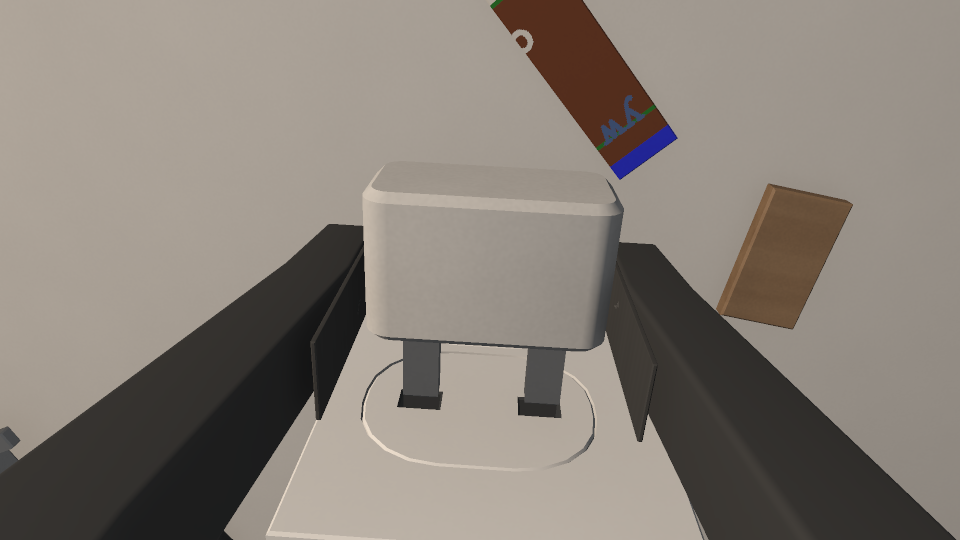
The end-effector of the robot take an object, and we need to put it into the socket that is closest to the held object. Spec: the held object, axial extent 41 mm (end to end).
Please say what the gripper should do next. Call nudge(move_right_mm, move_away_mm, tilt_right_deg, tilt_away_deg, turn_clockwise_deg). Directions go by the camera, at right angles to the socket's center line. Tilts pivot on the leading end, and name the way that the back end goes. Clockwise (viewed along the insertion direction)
nudge(-0.2, 0.0, 0, 0, 0)
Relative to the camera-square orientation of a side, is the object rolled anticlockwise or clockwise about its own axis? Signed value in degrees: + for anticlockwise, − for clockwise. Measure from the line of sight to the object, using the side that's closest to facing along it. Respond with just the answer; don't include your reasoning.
0
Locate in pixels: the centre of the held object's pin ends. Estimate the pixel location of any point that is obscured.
[481, 395]
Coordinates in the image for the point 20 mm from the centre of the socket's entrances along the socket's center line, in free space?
[485, 307]
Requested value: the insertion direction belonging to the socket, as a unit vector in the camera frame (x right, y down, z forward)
[-0.05, 0.91, 0.42]
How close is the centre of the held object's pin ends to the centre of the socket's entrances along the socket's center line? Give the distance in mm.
1.8 mm
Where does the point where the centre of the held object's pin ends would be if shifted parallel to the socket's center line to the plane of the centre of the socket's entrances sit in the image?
[480, 403]
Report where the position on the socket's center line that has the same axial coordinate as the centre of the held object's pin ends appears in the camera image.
[480, 395]
